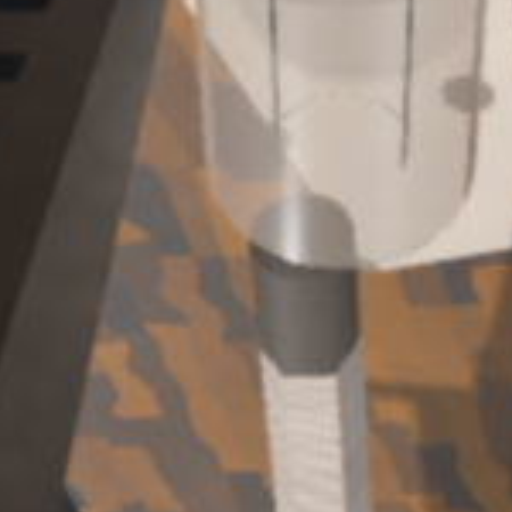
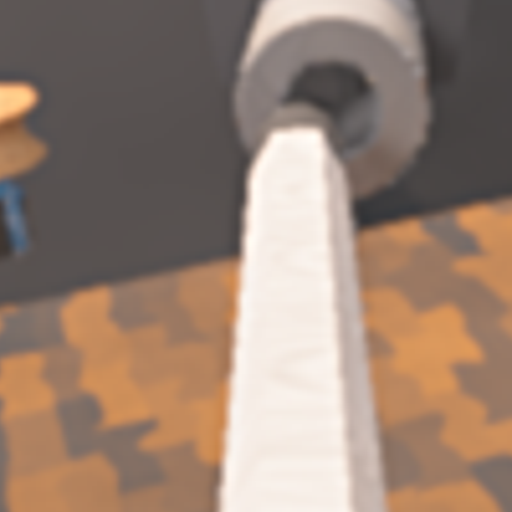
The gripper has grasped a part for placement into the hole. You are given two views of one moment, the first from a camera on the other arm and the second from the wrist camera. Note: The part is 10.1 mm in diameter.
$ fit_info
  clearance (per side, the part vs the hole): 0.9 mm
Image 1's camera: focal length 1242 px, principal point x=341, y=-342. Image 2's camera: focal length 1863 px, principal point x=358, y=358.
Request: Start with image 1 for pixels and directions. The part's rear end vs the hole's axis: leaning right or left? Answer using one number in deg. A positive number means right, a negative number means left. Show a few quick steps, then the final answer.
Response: Leading end at x=301, y=226
30 mm back along its center line: x=318, y=442
If it were straight, that would be at x=305, y=421
The difference has a component of 13.1 px right
At about 9.59 px/mm, that's 13.1 / 9.59 = 1.4 mm
Its rear end leans asin(1.4 / 30) = 3° that way, so its leading end points left
Answer: 3

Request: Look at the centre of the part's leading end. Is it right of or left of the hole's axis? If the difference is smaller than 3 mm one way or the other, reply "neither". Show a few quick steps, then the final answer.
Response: Leading end at x=301, y=226, hole at x=341, y=151
Gap along the axis ≈ 11.4 mm
Pushed straight in, it lands at x=299, y=140
Its miss has a component of 41.8 px left
Scale that way ≈ 11.17 px/mm
Offset = 41.8 / 11.17 = 3.7 mm
Answer: left

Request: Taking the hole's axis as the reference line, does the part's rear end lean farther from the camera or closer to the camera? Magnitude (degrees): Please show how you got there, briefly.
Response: Leading end at x=301, y=226
30 mm back along its center line: x=318, y=442
If it were straight, that would be at x=305, y=421
The difference has a component of 21.3 px closer to the camera
At about 9.66 px/mm, that's 21.3 / 9.66 = 2.2 mm
Its rear end leans asin(2.2 / 30) = 4° that way, so its leading end points farther from the camera
Answer: closer, 4 degrees

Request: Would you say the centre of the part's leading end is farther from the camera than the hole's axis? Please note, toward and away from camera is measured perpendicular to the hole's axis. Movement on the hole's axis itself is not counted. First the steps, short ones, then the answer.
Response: Image 1: leading end at x=301, y=226, hole at x=341, y=151
Image 2: leading end at x=297, y=144, hole at x=331, y=110
Let g be the gap along the axis, d the offset away from image 1's camera, and s the offset to the right in image 1
s ≈ -3.7 mm
In image 1 it looks 6.5 mm out along the axis: 0.66 g - 0.75 d - 0.02 s = 6.5
In image 2 it looks 4.5 mm out along the axis: 0.25 g + 0.96 d - 0.09 s = 4.5
Solving: g = 11.3 mm, d = 1.4 mm
Answer: yes
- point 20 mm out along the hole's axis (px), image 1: x=341, y=299
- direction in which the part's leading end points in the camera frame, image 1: [-0.05, -0.92, -0.39]
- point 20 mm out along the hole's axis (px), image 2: x=326, y=153
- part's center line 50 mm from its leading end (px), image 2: x=299, y=249
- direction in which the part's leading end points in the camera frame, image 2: [-0.03, -0.31, 0.95]
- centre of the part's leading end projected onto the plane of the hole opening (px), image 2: x=301, y=120
